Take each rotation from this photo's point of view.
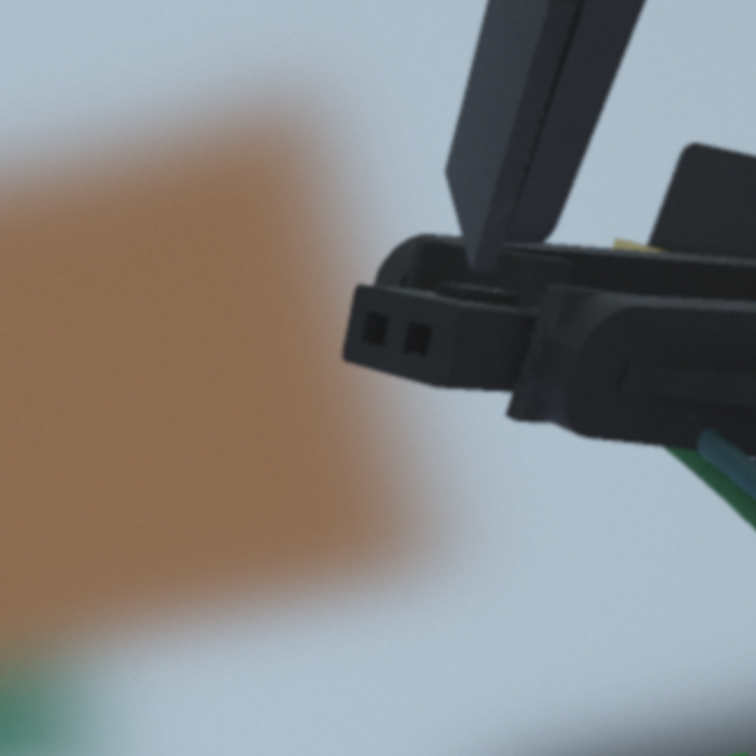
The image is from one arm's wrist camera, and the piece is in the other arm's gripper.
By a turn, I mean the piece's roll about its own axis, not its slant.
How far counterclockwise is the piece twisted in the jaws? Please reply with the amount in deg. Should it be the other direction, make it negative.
7
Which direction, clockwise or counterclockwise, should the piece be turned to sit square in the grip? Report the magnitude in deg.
Clockwise, 7°
